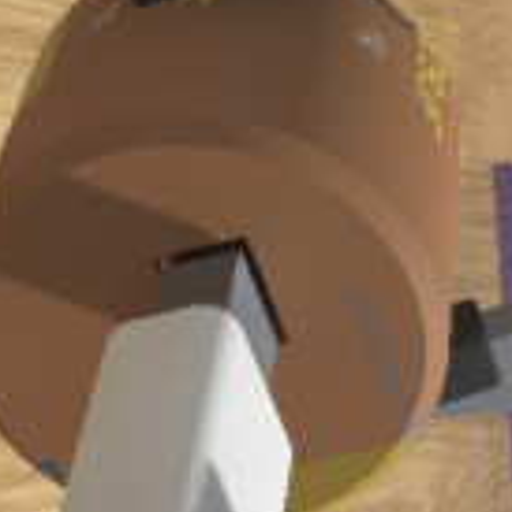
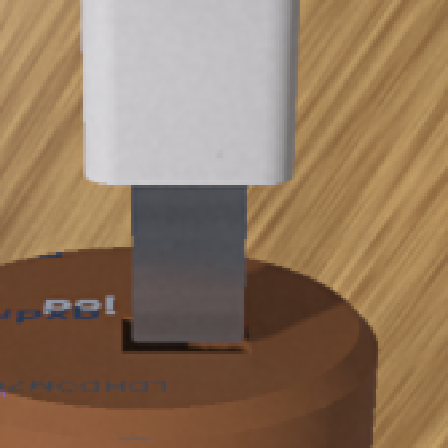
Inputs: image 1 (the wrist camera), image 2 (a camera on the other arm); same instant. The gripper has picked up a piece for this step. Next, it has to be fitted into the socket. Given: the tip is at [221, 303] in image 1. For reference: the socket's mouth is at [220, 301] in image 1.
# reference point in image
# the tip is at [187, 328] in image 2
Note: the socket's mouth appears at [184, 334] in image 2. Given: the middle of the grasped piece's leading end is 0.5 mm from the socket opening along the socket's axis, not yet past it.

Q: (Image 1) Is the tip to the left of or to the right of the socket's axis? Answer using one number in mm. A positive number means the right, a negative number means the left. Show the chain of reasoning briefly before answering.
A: Tip at [221, 303], socket at [220, 301]
Gap along the axis ≈ 0.5 mm
Pushed straight in, it lands at [222, 299]
Its miss has a component of 0.8 px to the right
Scale that way ≈ 13.48 px/mm
Offset = 0.8 / 13.48 = 0.1 mm
Final answer: 0.1

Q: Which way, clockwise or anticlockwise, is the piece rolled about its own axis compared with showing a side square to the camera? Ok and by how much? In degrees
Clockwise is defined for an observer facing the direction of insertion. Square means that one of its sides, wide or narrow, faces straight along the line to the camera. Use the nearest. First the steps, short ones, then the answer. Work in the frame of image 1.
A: Across its tip, its midline runs from [185, 312] to [257, 294]
Square to the camera, that would run from [183, 295] to [258, 311]
So it's rolled about 30° anticlockwise
Final answer: 30 degrees anticlockwise

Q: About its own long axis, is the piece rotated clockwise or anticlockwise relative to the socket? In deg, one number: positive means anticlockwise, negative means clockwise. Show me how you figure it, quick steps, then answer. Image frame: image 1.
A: Across its tip, its midline runs from [185, 312] to [257, 294]
Matched to the socket, that would run from [185, 312] to [257, 294]
So it's rolled about 0°
Final answer: 0
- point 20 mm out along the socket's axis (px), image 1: [187, 460]
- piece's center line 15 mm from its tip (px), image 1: [196, 420]
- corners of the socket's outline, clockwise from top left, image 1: [153, 259], [244, 236], [287, 342], [197, 363]
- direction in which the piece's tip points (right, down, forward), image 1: [0.11, -0.60, 0.79]
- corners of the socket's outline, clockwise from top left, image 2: [123, 317], [243, 317], [249, 351], [122, 351]
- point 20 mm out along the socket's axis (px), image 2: [187, 76]
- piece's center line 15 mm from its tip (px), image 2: [188, 137]
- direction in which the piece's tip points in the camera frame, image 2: [-0.01, 0.89, 0.45]
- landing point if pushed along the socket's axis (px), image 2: [186, 334]

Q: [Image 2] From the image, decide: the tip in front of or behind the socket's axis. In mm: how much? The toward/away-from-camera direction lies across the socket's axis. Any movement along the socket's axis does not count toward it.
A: 0.2 mm in front
